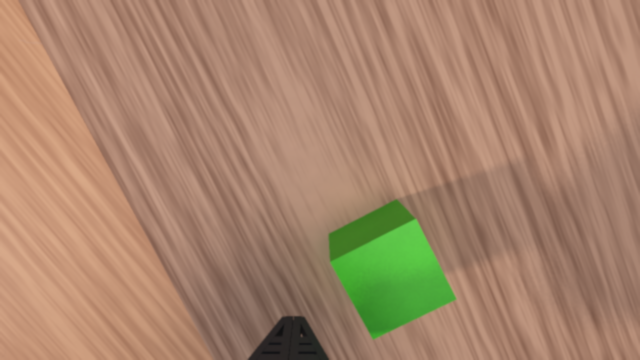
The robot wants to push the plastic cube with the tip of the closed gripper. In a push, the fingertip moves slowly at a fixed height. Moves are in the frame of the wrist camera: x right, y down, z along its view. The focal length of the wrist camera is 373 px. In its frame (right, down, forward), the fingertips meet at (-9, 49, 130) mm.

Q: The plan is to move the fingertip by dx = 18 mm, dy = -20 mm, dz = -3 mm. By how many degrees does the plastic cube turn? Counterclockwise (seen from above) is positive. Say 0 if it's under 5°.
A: -18
